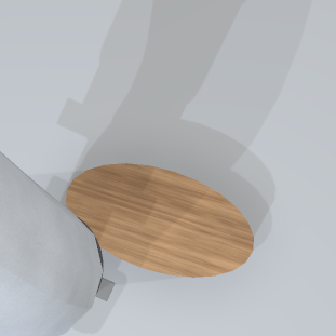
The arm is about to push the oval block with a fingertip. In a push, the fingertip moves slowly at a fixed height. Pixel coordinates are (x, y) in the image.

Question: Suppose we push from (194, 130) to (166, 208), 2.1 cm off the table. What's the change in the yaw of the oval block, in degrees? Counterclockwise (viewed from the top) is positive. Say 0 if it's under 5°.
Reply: 0
